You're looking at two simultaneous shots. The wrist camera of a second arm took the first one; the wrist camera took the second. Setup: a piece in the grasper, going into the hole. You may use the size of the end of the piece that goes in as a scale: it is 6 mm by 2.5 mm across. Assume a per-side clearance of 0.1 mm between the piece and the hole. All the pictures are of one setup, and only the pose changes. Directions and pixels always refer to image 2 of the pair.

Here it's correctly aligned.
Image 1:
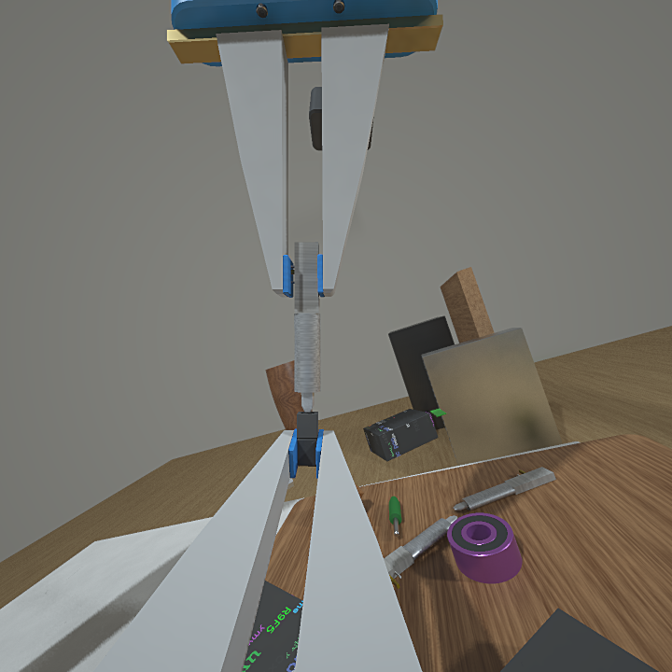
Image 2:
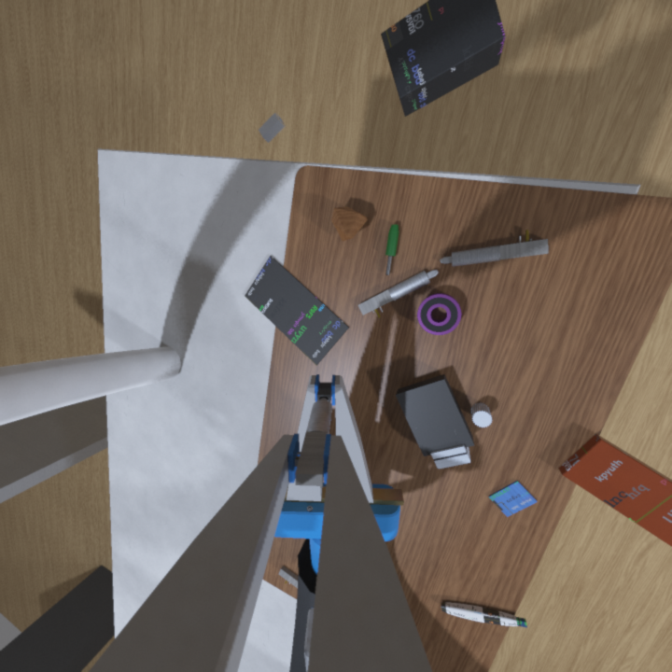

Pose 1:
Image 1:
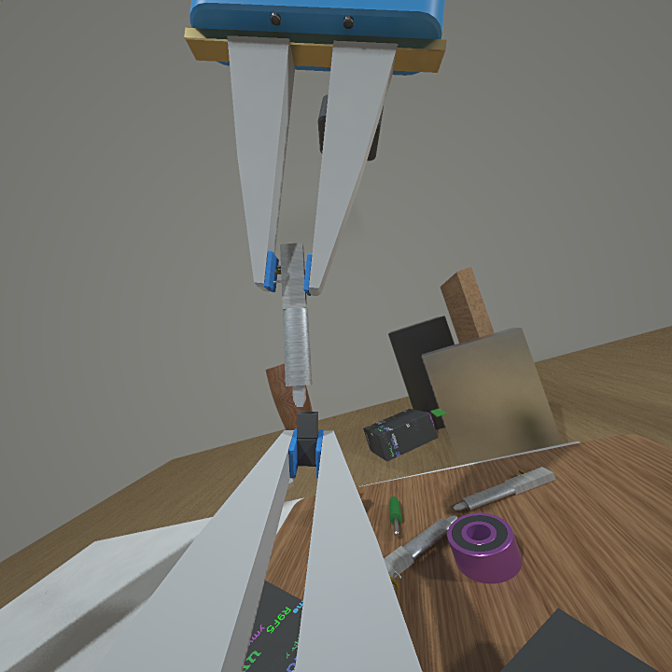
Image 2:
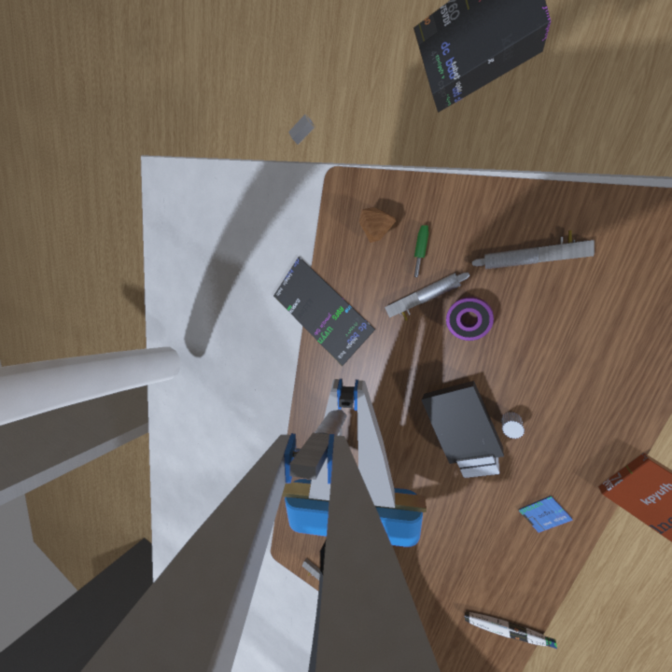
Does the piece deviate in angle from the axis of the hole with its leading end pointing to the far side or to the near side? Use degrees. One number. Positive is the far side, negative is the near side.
8
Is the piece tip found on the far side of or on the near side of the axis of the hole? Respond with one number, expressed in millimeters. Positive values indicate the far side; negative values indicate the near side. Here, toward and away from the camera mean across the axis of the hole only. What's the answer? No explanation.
4
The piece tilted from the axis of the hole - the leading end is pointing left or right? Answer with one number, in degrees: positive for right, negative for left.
6

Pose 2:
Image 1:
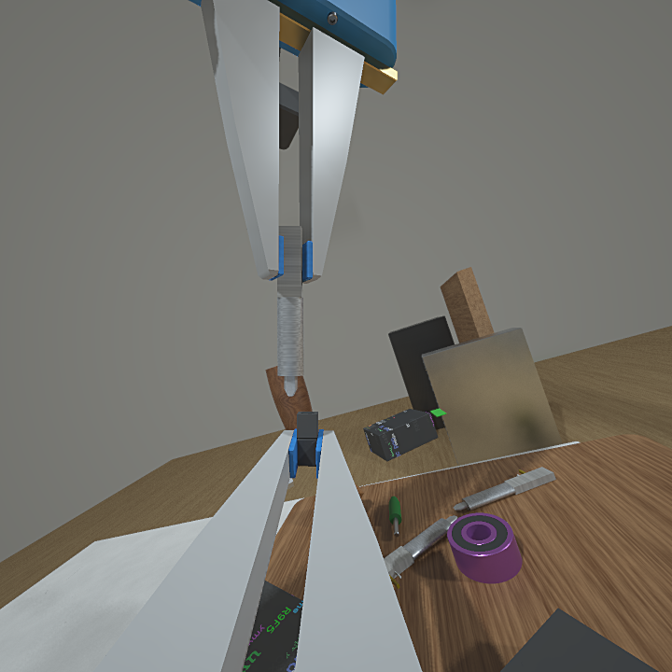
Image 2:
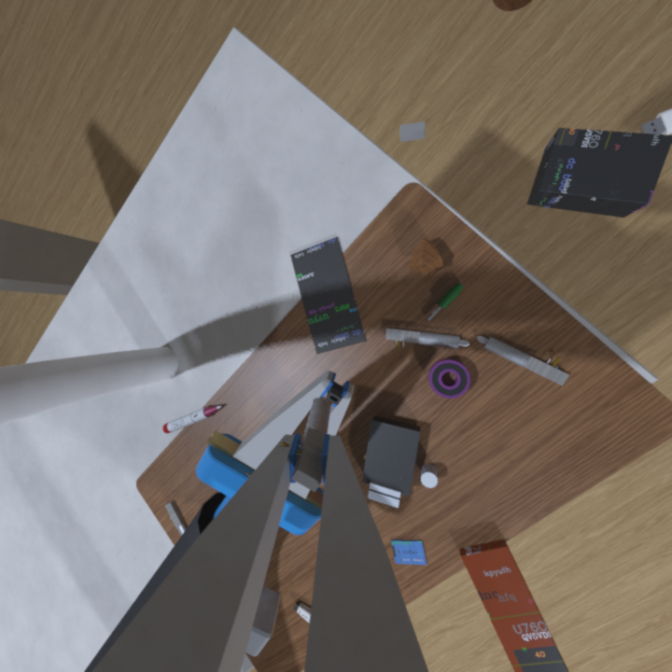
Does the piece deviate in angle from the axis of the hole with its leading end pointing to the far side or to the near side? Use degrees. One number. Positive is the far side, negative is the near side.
-1
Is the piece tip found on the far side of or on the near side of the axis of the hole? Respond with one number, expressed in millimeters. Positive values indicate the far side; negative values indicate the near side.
-3
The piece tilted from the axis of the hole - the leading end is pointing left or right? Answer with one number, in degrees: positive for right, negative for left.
0
